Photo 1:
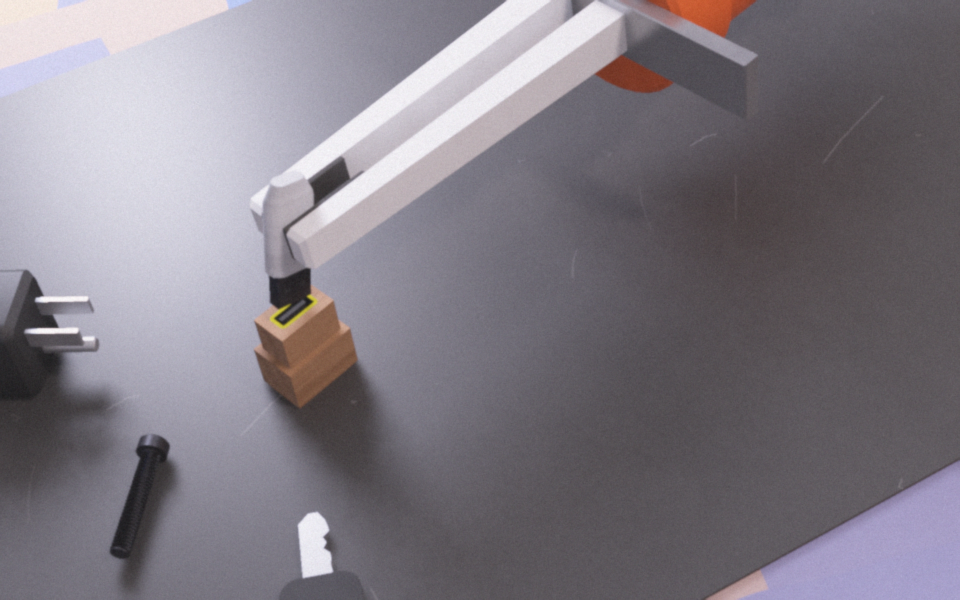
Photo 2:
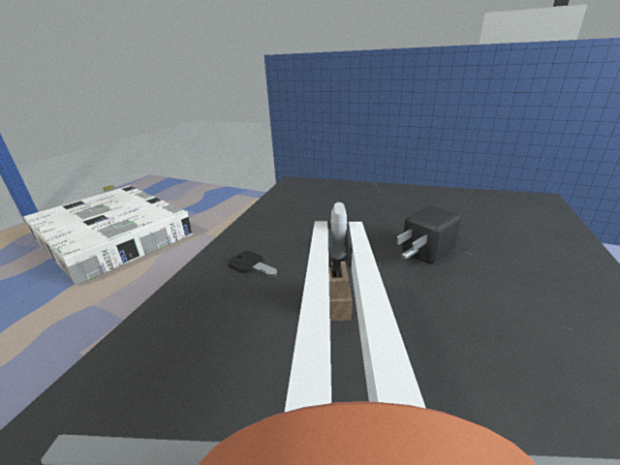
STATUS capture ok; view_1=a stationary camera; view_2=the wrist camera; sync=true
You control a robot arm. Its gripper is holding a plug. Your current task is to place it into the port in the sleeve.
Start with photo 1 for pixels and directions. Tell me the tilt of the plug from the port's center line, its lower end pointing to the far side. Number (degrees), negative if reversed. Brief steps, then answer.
Lower end at (290, 298)
30 mm back along its center line: (288, 213)
If it were straight, that would be at (270, 226)
The difference has a component of 9.9 px to the far side
At about 2.49 px/mm, that's 9.9 / 2.49 = 4.0 mm
Its top leans asin(4.0 / 30) = 8° that way, so its lower end points to the near side
So: -8
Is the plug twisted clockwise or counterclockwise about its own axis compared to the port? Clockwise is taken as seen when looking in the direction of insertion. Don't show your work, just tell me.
Clockwise
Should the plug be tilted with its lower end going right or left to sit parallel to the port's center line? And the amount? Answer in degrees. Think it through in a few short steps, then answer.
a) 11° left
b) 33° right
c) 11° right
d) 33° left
Lower end at (290, 298)
30 mm back along its center line: (288, 213)
If it were straight, that would be at (270, 226)
The difference has a component of 21.1 px right
At about 3.63 px/mm, that's 21.1 / 3.63 = 5.8 mm
Its top leans asin(5.8 / 30) = 11° that way, so its lower end points left
So: c
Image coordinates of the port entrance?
(293, 310)
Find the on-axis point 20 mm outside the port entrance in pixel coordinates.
(280, 263)
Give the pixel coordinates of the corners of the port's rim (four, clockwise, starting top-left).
(272, 318), (303, 294), (314, 301), (283, 326)
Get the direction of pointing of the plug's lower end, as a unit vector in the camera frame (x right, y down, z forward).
[-0.06, 0.79, 0.61]
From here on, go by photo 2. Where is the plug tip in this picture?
(336, 264)
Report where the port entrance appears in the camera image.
(336, 271)
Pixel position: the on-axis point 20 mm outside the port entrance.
(336, 242)
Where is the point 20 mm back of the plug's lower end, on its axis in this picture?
(337, 239)
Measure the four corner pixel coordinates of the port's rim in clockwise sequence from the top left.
(331, 265), (339, 265), (341, 277), (333, 277)
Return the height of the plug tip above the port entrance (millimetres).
5.0 mm
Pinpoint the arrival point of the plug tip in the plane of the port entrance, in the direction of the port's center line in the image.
(336, 271)
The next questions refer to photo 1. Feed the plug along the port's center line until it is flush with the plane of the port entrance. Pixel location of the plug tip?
(293, 310)
